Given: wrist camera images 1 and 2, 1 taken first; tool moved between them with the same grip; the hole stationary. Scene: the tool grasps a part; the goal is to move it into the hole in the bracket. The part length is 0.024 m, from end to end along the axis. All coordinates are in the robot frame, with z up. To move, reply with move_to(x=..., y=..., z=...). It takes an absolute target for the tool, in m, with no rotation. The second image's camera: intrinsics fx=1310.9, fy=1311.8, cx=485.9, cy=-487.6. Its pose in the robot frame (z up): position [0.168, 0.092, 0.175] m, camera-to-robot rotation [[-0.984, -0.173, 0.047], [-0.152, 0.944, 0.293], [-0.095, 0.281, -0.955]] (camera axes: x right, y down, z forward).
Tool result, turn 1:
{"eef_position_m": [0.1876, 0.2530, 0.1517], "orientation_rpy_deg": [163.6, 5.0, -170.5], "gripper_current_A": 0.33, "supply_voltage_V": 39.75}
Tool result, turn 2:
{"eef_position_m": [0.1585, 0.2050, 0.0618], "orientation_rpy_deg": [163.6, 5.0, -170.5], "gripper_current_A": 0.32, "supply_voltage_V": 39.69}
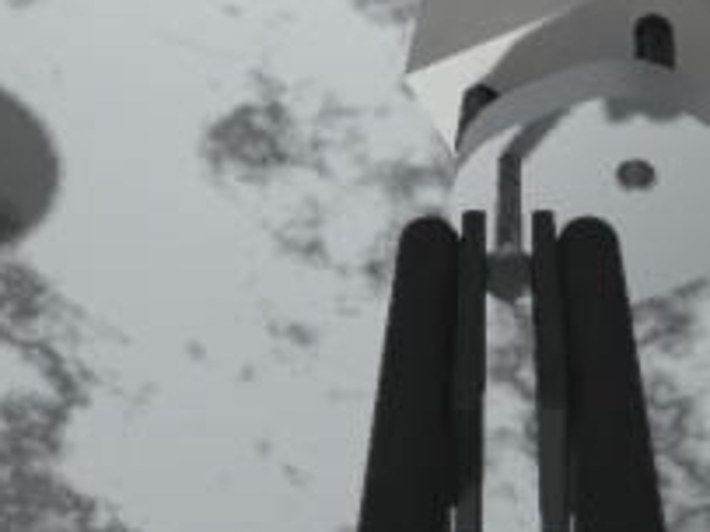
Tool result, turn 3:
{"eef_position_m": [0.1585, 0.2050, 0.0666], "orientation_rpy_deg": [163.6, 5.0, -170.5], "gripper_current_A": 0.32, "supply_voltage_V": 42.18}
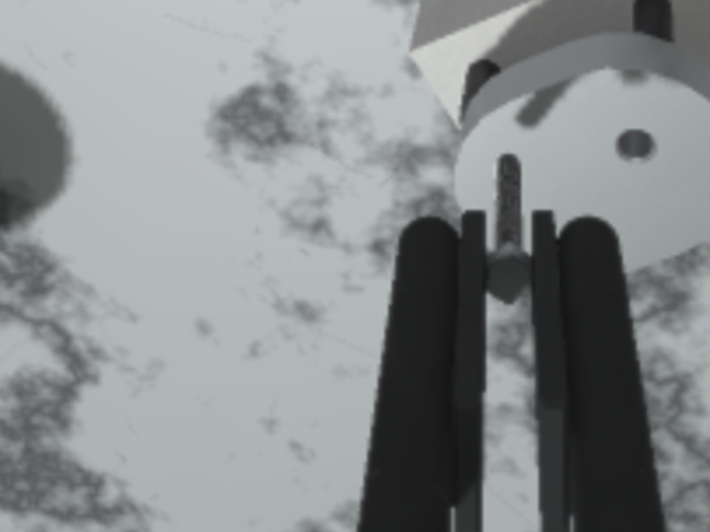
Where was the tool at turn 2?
[0.1585, 0.2050, 0.0618]

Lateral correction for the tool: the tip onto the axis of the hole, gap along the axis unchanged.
move_to(x=0.1435, y=0.2036, z=0.0666)
